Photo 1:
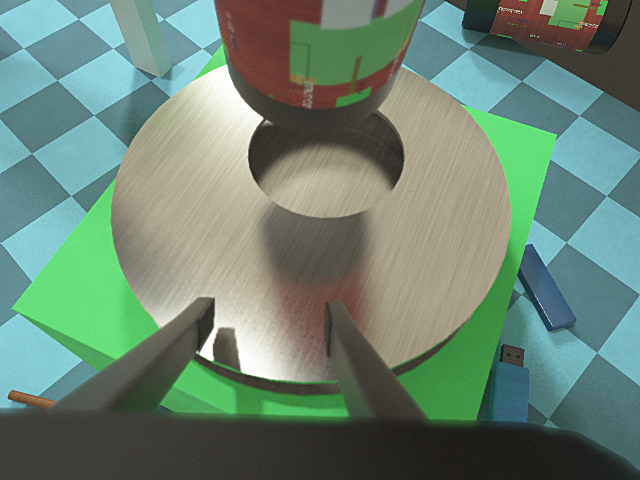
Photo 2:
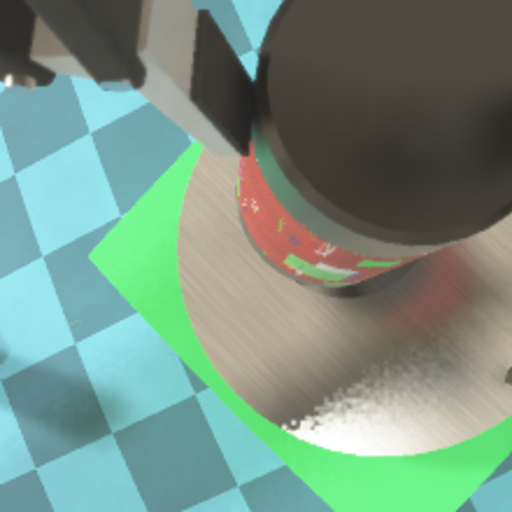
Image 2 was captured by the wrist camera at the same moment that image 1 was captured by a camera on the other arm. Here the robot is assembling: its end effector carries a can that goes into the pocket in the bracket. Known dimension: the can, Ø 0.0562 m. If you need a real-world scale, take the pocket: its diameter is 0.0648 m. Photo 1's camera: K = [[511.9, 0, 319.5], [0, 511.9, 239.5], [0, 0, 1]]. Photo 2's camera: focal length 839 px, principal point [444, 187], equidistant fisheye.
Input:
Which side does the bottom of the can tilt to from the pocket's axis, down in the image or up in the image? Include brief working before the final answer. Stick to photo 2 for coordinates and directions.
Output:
Bottom at [327, 196]
50 mm back along its center line: [353, 162]
If it were straight, that would be at [299, 155]
The difference has a component of 5.9 px down in the image
At about 3.9 px/mm, that's 5.9 / 3.9 = 1.5 mm
Its back end leans asin(1.5 / 50) = 2° that way, so its bottom points up in the image
Answer: Up
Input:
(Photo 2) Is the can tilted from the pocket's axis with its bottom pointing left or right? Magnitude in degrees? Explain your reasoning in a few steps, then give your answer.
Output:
Bottom at [327, 196]
50 mm back along its center line: [353, 162]
If it were straight, that would be at [299, 155]
The difference has a component of 53.0 px right
At about 3.95 px/mm, that's 53.0 / 3.95 = 13.4 mm
Its back end leans asin(13.4 / 50) = 16° that way, so its bottom points left
Answer: Left, 16°
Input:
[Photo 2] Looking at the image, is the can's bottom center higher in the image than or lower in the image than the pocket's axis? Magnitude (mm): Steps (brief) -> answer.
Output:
Bottom at [327, 196], pocket at [346, 209]
Gap along the axis ≈ 49.7 mm
Pushed straight in, it lands at [345, 224]
Its miss has a component of 14.8 px down in the image
Scale that way ≈ 2.7 px/mm
Offset = 14.8 / 2.7 = 5.5 mm
Answer: Lower, 5.5 mm
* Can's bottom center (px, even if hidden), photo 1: [312, 57]
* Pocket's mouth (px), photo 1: [326, 151]
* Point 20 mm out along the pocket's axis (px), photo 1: [327, 117]
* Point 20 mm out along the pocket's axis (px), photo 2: [340, 198]
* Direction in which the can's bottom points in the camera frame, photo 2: [-0.27, 0.18, 0.95]
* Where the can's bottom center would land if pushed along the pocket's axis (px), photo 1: [313, 154]
